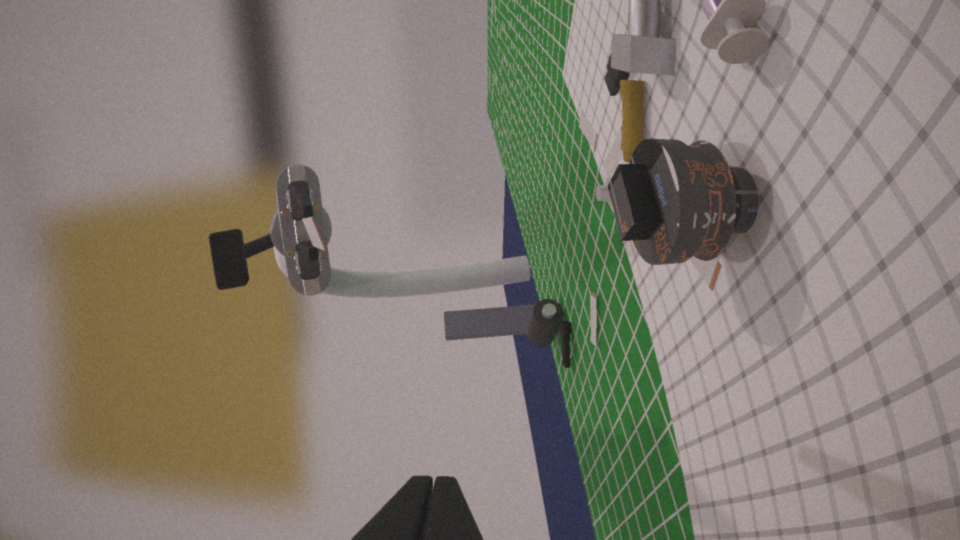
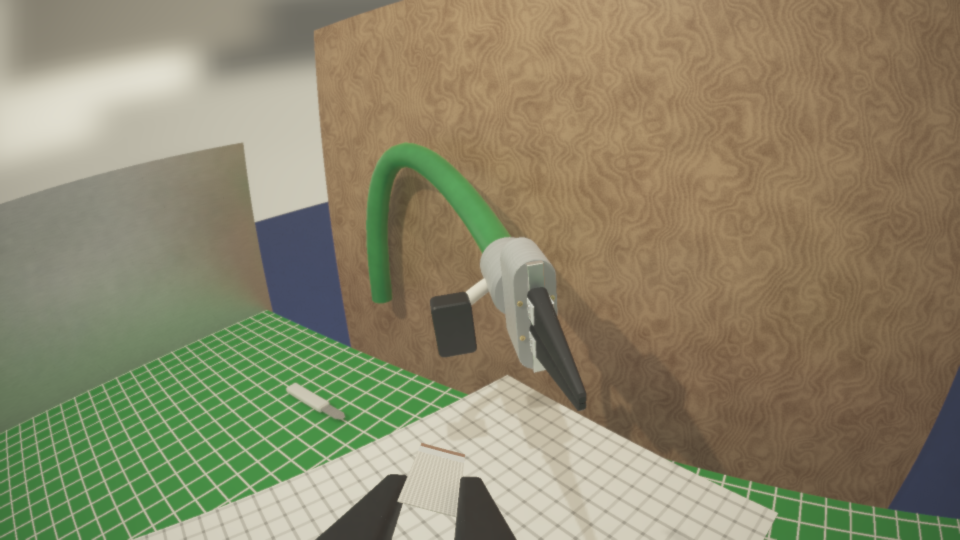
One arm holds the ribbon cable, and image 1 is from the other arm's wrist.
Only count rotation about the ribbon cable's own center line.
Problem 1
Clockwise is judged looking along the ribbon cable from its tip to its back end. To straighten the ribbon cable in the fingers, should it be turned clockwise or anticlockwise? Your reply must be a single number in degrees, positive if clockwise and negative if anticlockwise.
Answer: +15
